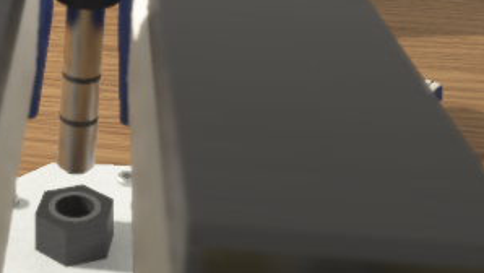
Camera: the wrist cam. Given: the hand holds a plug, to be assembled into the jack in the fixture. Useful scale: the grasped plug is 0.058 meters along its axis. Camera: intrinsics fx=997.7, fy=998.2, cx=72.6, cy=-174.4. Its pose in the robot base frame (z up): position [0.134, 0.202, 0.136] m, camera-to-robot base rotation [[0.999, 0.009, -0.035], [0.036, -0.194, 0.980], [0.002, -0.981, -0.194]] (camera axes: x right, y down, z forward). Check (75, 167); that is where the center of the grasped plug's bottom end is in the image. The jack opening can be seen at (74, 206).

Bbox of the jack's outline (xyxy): [54, 195, 94, 218]
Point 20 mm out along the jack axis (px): (75, 98)
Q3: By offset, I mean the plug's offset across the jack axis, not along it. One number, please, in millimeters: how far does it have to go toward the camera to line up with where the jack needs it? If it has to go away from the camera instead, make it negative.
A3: -3 mm
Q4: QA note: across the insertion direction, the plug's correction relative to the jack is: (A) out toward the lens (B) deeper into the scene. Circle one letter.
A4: B
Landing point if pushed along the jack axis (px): (75, 217)
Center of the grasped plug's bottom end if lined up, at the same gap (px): (74, 157)
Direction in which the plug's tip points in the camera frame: [-0.06, 0.98, 0.20]
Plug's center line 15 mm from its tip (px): (80, 83)
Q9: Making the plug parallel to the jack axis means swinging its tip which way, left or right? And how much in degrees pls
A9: 3° right
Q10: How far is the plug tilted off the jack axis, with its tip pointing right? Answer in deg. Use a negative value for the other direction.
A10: -3
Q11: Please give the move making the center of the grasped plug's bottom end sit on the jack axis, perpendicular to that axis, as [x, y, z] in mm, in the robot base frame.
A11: [-0.2, 3.3, 0.0]
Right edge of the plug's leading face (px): (88, 168)
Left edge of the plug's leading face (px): (62, 167)
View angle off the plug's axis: 60°
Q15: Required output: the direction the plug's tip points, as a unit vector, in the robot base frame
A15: [-0.06, 0.00, -1.00]
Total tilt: 3°
